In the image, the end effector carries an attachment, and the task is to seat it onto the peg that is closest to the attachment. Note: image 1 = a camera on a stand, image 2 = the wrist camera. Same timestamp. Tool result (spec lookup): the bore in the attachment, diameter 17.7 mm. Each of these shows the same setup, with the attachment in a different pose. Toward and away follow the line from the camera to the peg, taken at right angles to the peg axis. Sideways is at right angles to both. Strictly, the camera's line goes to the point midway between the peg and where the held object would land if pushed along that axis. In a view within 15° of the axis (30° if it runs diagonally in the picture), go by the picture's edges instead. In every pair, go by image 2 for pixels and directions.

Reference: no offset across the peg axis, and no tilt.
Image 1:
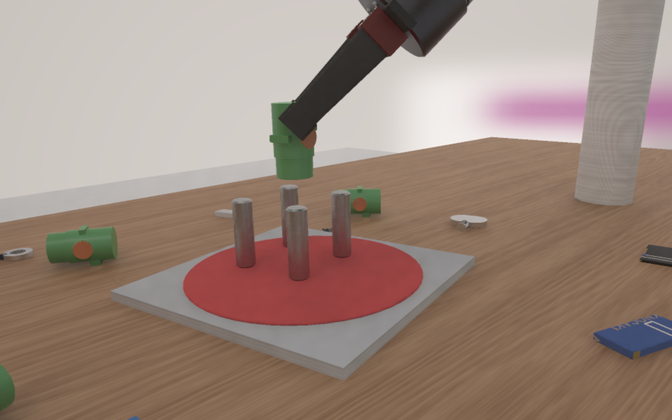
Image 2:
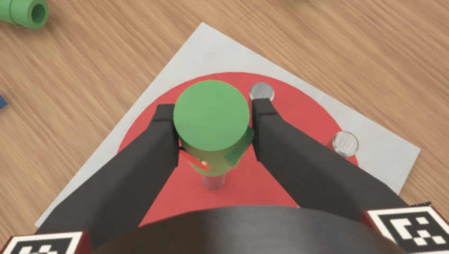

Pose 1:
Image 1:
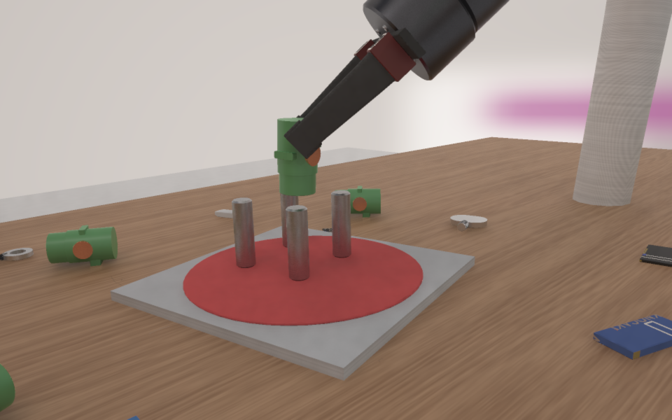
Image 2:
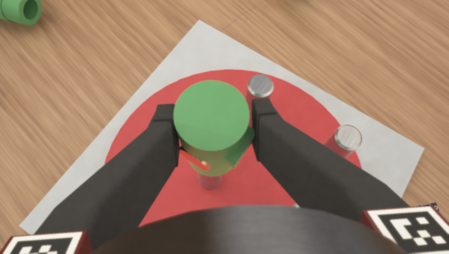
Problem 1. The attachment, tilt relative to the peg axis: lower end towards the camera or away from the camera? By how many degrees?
Away, 2.6°
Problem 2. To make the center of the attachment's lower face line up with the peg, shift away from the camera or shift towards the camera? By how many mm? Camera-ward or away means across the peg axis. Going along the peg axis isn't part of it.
Away, 1.3 mm
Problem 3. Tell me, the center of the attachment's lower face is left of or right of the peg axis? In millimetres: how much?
Right, 1.8 mm

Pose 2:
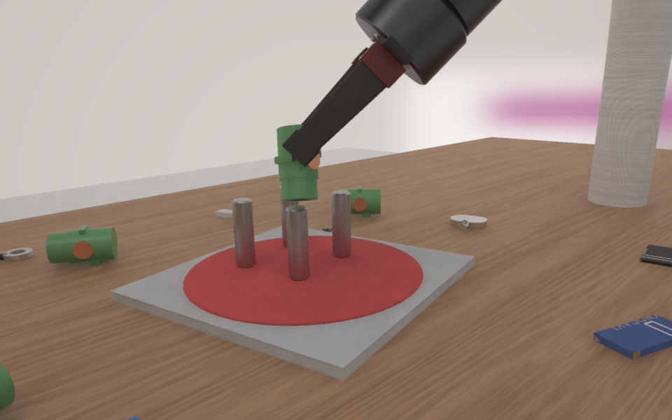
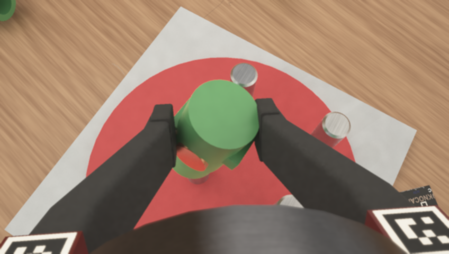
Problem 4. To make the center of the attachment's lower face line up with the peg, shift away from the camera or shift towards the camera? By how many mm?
Away, 3.0 mm

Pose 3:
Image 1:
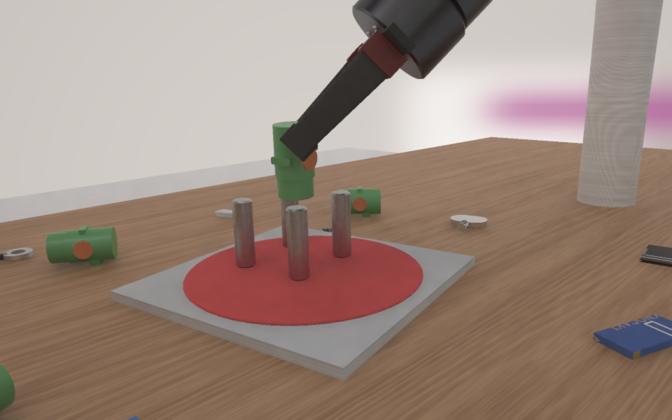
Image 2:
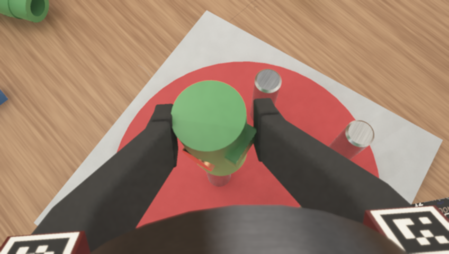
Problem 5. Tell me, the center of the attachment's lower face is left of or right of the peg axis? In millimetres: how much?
Right, 3.4 mm

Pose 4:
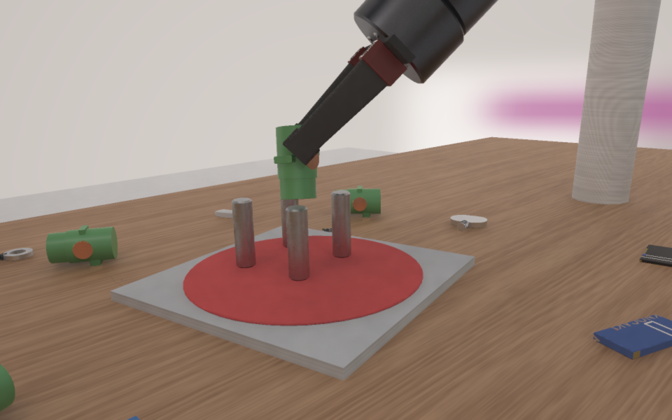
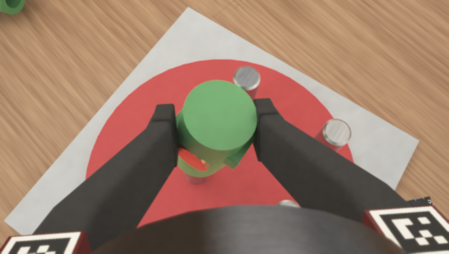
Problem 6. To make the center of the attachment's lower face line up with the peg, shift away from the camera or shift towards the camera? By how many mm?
Away, 2.5 mm
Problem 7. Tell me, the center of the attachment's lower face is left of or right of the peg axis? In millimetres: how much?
Right, 4.0 mm

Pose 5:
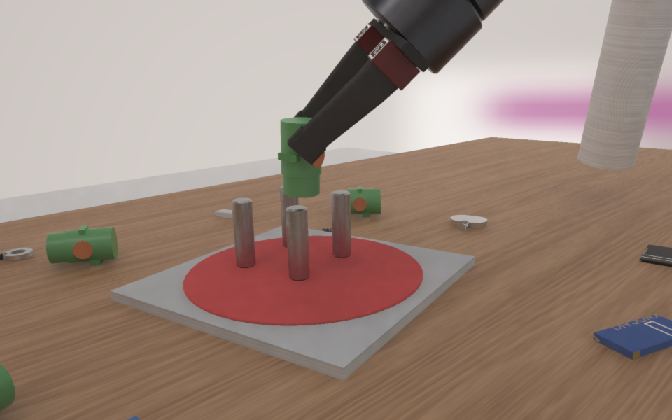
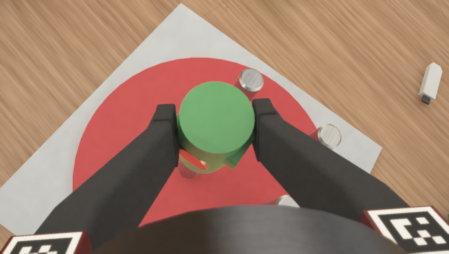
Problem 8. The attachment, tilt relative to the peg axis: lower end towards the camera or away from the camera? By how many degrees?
Away, 3.9°
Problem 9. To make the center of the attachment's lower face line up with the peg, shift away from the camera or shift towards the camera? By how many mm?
Away, 4.4 mm
